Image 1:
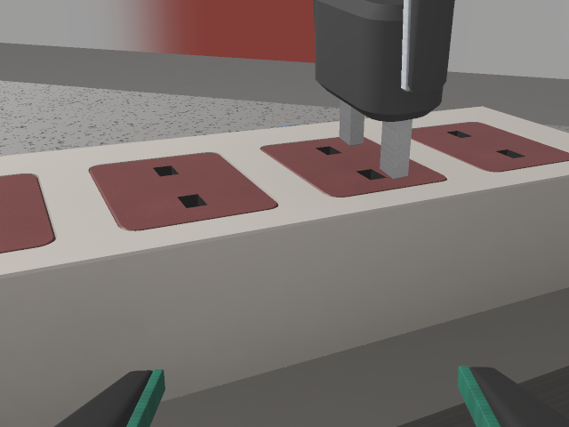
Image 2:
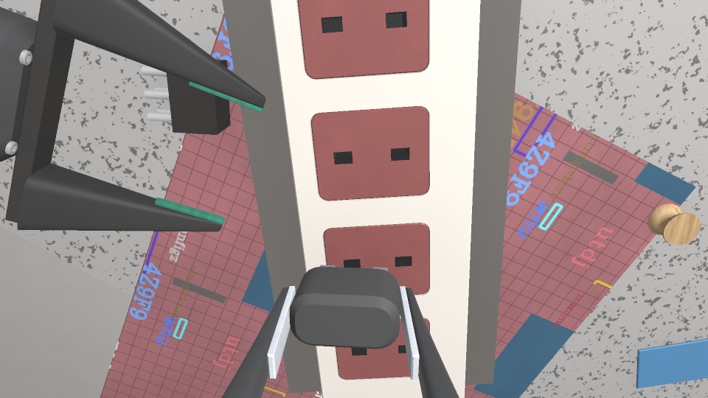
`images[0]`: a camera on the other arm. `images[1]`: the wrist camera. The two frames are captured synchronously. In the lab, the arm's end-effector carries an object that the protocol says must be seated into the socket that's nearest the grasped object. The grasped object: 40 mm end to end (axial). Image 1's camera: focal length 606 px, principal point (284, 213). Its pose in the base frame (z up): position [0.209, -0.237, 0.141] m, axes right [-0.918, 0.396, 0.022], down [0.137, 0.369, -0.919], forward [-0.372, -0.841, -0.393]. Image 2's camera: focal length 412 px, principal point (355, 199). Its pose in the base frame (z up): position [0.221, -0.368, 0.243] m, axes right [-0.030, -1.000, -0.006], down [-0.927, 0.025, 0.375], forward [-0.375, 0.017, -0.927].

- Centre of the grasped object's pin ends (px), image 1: (371, 157)
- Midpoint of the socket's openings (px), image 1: (348, 161)
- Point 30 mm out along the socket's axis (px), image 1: (356, 47)
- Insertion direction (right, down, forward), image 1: [-0.02, 0.92, 0.39]
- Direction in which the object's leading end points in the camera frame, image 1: [0.03, 0.87, 0.49]
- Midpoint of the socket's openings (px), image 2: (377, 262)
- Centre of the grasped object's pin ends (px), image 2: (354, 270)
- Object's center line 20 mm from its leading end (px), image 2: (349, 294)
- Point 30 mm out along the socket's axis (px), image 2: (381, 306)
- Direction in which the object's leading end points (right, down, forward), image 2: [0.09, -0.30, 0.95]
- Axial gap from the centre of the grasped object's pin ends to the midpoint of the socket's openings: 4.3 mm
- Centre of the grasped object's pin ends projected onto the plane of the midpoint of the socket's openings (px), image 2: (354, 264)
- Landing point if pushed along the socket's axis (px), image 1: (369, 173)

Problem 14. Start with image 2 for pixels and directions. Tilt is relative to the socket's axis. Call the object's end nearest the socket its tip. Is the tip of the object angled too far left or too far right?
Too far right

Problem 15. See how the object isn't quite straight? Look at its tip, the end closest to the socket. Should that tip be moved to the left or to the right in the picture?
Left

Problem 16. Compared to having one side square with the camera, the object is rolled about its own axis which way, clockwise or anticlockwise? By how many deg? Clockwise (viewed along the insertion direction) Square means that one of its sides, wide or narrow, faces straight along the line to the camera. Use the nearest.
10° anticlockwise

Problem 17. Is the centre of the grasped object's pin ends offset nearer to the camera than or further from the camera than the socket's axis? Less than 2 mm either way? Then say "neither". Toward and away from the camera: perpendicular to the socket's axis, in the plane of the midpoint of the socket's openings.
neither

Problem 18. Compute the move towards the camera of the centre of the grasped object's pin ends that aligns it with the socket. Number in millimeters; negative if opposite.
0.5

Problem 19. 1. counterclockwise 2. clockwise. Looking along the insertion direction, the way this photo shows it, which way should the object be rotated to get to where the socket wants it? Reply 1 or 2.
1

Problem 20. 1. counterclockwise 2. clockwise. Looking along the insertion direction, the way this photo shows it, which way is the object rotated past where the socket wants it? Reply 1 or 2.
2

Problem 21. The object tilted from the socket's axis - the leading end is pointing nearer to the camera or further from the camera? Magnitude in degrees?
5° further

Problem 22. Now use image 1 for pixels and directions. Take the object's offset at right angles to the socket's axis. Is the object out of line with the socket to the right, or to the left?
right
